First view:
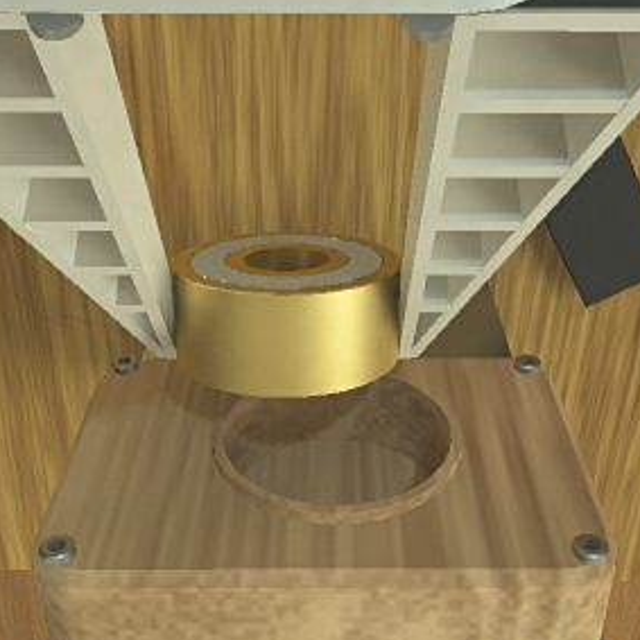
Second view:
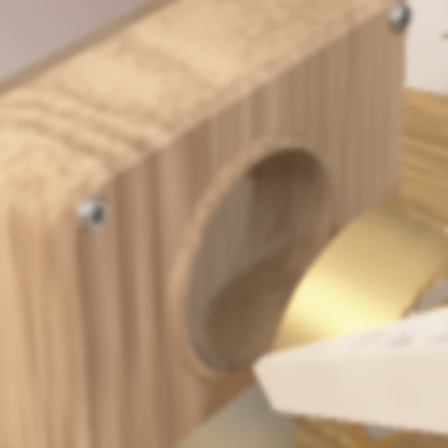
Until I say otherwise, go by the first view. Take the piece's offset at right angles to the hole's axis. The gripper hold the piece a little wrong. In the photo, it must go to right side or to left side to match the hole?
Right side
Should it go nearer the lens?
Yes
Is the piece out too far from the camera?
Yes
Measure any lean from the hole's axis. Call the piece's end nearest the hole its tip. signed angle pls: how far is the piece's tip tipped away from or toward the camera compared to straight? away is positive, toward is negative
-10°
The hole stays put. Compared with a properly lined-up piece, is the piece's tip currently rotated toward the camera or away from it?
The tip is rotated 10° toward the camera.
